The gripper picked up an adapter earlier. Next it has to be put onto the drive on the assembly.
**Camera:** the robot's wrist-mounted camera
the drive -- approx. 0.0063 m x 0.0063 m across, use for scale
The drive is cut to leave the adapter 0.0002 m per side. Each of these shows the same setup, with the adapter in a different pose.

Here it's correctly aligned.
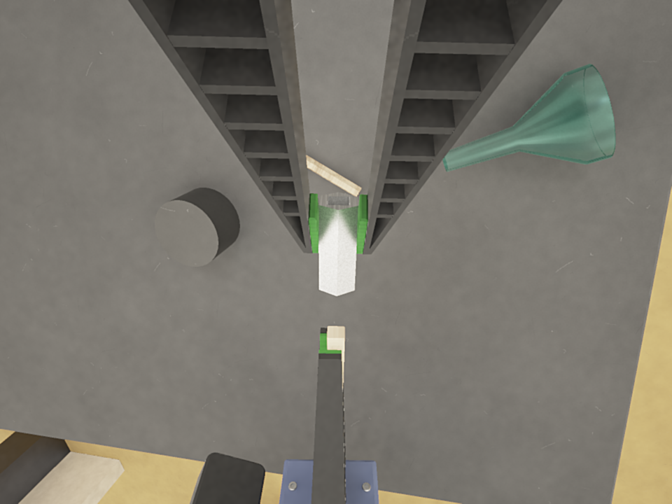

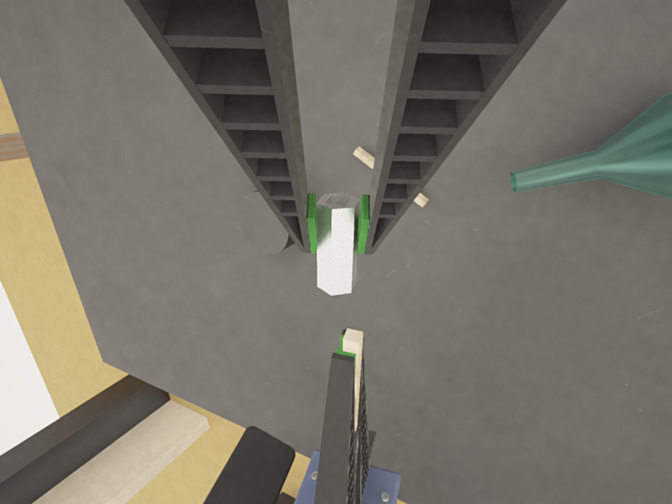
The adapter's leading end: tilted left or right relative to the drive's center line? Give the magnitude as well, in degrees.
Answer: 0°
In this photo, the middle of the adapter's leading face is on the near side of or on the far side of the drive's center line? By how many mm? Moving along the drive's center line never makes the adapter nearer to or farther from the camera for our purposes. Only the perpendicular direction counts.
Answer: Near side, 3 mm
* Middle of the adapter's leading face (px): (337, 284)
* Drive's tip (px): (353, 335)
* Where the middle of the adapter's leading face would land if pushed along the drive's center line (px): (335, 340)

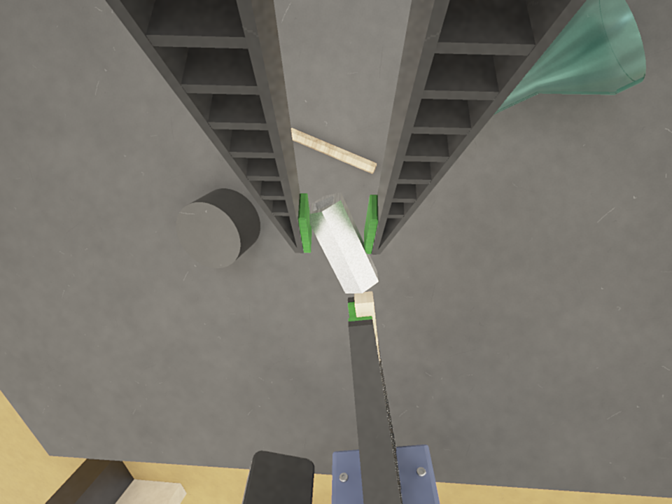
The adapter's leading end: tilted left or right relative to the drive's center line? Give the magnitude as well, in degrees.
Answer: Right, 17°
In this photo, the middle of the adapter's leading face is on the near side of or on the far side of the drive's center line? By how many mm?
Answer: 0 mm
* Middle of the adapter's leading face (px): (361, 282)
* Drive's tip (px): (363, 297)
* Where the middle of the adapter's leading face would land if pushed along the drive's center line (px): (363, 297)

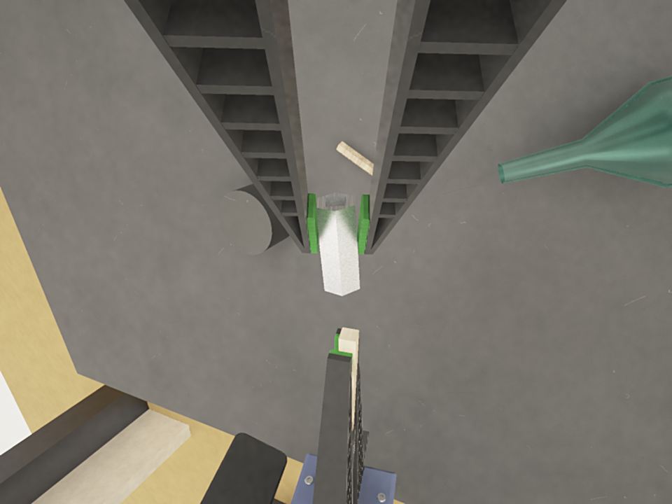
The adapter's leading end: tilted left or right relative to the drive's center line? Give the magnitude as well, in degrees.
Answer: Right, 5°
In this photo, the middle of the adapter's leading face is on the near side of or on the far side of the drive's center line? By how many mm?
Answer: Far side, 1 mm
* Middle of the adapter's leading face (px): (342, 284)
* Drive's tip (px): (349, 334)
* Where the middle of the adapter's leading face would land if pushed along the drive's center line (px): (340, 331)

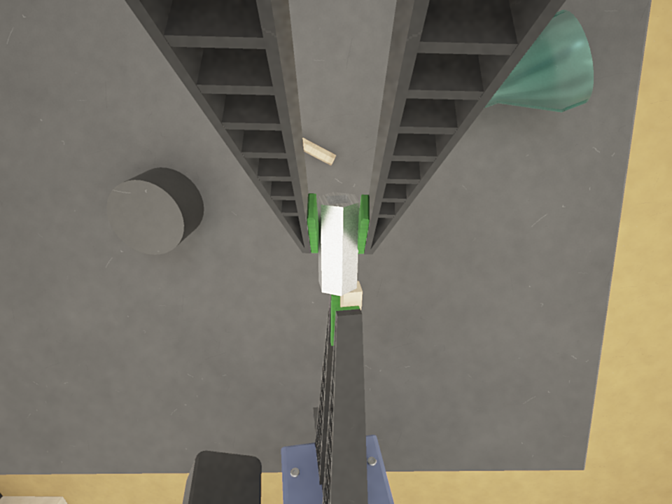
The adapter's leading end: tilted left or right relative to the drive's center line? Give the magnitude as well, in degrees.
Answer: Right, 1°
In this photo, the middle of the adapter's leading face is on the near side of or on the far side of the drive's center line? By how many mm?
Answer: 0 mm
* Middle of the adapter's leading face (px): (337, 285)
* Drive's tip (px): (351, 286)
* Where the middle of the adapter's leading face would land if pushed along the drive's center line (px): (337, 286)

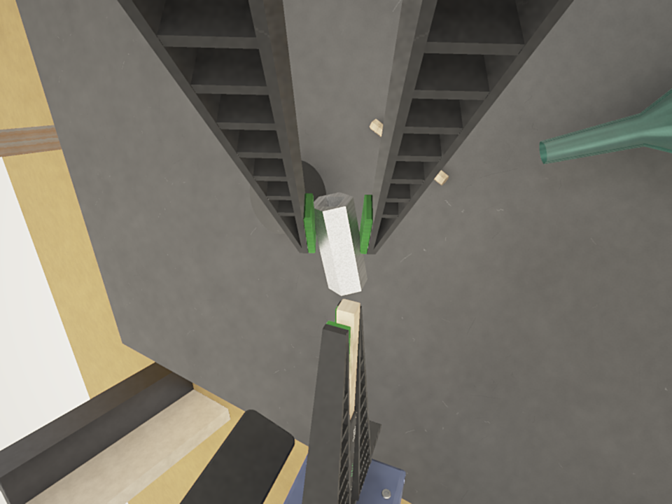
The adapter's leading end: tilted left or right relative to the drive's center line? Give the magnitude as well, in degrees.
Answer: Right, 11°
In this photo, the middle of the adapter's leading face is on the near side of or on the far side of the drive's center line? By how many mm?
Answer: Far side, 5 mm
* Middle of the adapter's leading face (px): (348, 284)
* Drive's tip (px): (348, 306)
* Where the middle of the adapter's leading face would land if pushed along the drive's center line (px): (347, 298)

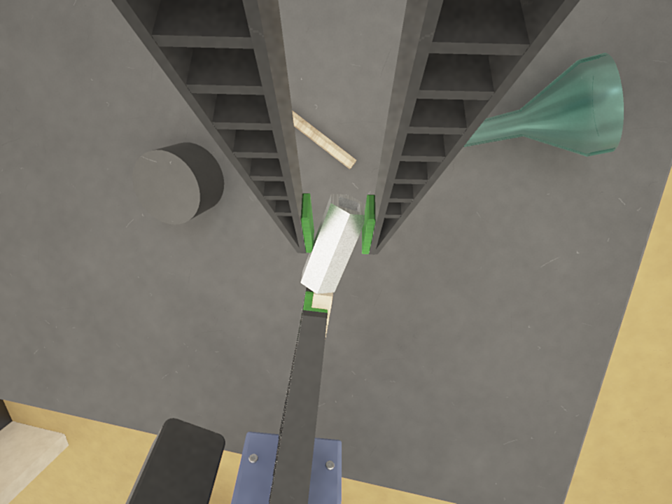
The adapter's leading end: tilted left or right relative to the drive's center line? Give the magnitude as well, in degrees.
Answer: Left, 11°
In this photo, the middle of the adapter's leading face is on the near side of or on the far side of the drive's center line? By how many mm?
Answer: 0 mm
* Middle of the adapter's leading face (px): (318, 282)
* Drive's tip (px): (323, 289)
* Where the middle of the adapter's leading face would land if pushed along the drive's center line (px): (316, 289)

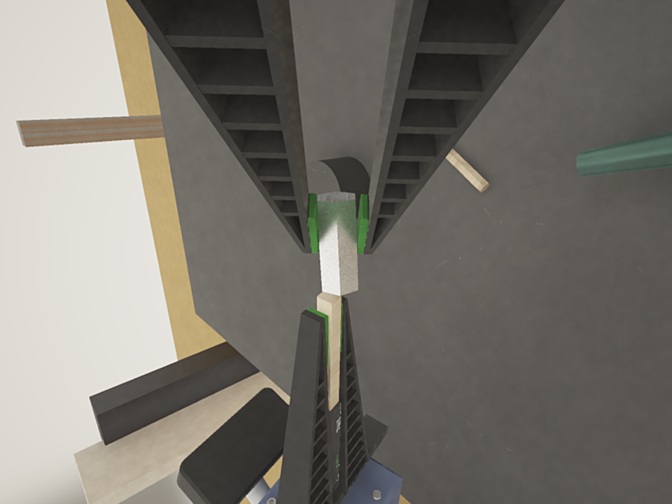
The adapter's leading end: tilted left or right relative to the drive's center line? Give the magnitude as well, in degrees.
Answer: Right, 4°
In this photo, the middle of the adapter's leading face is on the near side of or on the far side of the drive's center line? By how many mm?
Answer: Near side, 2 mm
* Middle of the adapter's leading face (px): (340, 286)
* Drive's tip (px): (329, 295)
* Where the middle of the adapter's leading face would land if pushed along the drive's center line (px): (340, 299)
